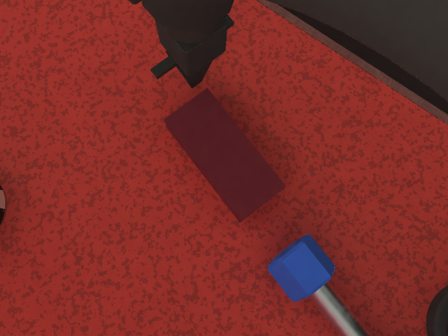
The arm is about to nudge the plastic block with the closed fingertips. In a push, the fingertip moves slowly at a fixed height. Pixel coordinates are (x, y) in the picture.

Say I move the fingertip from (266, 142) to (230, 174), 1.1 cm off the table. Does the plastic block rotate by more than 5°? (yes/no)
yes
